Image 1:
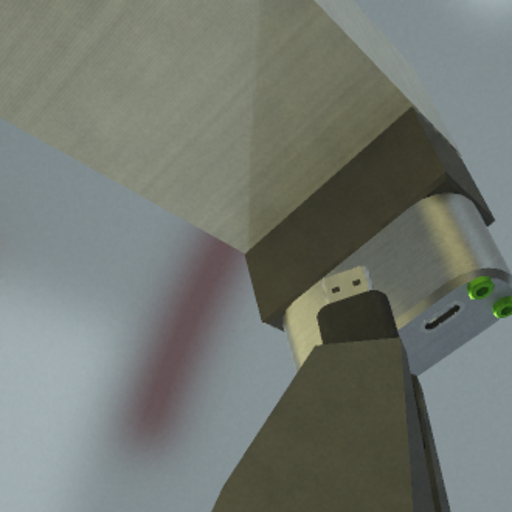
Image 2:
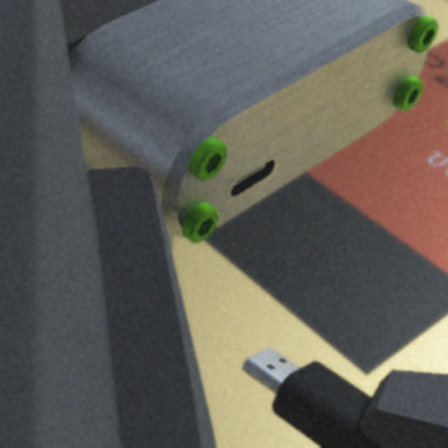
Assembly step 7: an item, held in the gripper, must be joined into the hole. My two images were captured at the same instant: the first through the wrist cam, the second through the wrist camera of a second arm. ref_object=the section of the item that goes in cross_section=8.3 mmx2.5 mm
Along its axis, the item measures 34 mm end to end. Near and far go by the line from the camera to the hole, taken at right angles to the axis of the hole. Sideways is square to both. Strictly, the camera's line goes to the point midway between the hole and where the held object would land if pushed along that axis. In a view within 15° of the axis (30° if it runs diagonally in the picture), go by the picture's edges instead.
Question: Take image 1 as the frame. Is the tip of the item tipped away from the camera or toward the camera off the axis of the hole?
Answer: toward
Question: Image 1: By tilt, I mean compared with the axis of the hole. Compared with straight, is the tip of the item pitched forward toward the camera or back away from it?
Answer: The tip is pitched forward toward the camera.
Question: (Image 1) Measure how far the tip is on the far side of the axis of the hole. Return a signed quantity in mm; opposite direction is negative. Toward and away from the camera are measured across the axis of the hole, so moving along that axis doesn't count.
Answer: -30.0
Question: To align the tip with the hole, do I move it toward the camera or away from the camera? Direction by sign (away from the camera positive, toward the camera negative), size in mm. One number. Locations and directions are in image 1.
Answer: 30.0
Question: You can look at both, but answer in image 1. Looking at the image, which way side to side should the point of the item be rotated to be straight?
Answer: Left
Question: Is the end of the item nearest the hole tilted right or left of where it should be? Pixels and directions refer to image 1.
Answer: right
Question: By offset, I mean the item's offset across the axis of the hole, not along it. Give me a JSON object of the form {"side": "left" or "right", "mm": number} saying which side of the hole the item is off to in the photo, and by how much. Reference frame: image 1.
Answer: {"side": "left", "mm": 14.0}
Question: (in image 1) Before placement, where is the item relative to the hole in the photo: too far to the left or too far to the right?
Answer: It's too far to the left.
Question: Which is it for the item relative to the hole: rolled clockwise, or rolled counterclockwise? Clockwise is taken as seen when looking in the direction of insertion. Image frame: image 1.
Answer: clockwise
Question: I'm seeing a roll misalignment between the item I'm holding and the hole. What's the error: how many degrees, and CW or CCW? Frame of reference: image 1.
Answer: 24° CW
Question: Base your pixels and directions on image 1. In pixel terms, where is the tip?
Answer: x=344, y=275
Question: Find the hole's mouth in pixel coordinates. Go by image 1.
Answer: x=442, y=317
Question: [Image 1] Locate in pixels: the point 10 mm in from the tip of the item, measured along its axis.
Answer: x=356, y=322
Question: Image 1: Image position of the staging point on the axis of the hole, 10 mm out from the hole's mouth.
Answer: x=458, y=354
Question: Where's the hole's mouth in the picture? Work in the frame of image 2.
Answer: x=253, y=178
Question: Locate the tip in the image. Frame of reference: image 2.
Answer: x=256, y=358
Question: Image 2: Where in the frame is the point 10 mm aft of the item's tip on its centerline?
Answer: x=310, y=396
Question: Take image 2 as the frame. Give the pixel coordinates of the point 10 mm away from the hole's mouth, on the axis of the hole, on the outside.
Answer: x=310, y=217
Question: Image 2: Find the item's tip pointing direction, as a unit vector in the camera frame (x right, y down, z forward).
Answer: [-0.72, -0.42, 0.55]
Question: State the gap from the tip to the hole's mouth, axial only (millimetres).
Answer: 5.0
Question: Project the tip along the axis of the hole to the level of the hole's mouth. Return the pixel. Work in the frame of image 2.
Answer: x=231, y=338
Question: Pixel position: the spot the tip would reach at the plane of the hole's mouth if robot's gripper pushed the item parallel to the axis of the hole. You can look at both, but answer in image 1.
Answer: x=336, y=253
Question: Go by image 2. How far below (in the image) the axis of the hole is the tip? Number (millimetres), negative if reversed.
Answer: 20.1
